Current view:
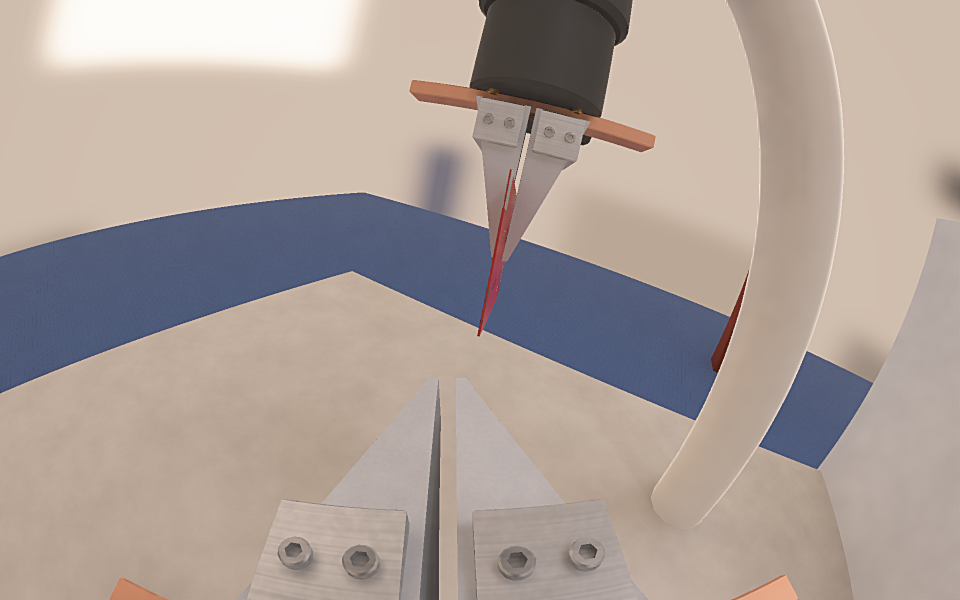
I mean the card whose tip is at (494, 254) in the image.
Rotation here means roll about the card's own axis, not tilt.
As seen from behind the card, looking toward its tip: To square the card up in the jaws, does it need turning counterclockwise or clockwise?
counterclockwise

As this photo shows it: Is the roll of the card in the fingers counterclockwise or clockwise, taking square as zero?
counterclockwise

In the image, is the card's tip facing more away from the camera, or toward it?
toward
